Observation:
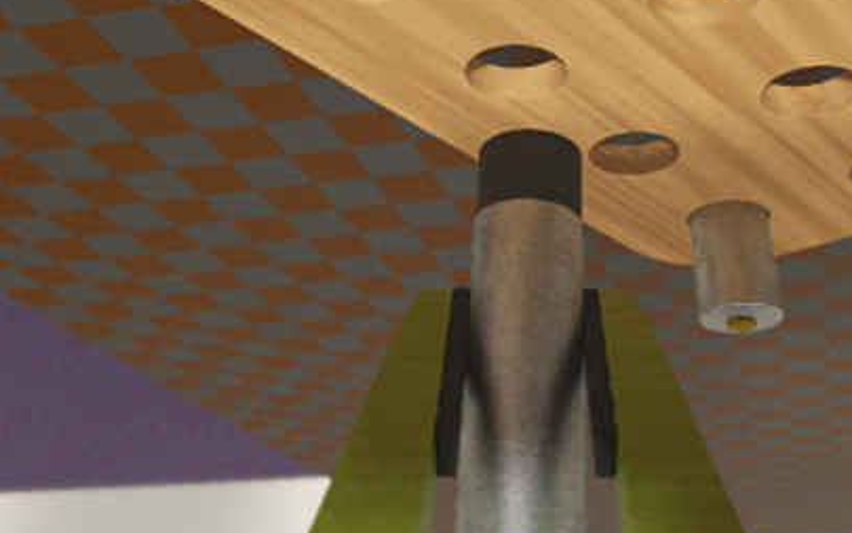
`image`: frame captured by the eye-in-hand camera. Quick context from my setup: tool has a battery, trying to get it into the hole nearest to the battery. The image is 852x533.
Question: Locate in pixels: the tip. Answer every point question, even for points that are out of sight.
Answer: (530, 153)
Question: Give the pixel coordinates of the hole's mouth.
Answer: (515, 73)
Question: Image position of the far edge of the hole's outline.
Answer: (516, 100)
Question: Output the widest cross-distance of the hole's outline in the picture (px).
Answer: 103 px
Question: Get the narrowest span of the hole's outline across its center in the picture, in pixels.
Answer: 55 px
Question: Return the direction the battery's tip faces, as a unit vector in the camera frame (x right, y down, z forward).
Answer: [0.04, -0.79, 0.61]
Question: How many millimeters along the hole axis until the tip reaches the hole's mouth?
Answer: 13.2 mm
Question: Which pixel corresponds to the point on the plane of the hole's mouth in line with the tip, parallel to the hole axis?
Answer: (529, 73)
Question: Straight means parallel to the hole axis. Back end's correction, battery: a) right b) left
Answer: a
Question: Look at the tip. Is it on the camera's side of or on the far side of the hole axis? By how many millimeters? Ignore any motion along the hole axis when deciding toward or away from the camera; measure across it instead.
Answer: 0.0 mm
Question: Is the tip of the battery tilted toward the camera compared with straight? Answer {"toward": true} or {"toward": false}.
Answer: {"toward": false}
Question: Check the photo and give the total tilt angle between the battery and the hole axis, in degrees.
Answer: 2°
